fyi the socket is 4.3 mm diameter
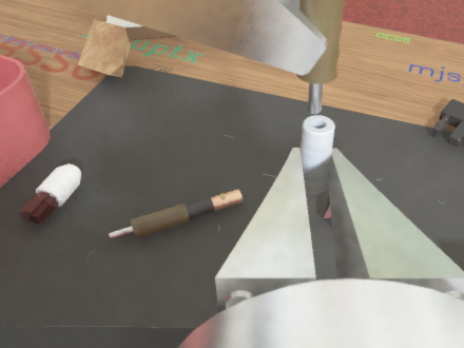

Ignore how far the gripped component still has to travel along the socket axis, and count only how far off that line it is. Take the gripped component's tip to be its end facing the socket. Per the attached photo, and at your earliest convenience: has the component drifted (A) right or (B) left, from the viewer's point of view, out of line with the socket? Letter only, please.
B
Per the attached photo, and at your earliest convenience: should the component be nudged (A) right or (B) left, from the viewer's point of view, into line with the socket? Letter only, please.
A
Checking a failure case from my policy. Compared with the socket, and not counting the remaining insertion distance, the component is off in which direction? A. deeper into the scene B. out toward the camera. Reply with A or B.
B
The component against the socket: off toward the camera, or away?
toward the camera
